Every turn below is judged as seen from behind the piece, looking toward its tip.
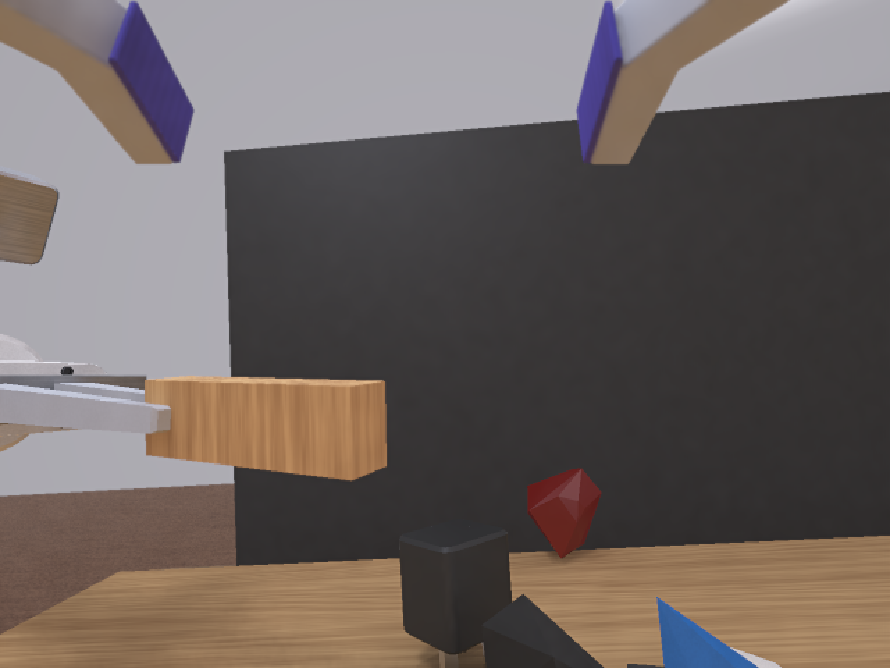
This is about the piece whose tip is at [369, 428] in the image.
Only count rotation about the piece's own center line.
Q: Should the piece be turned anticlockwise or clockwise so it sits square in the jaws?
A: Anticlockwise
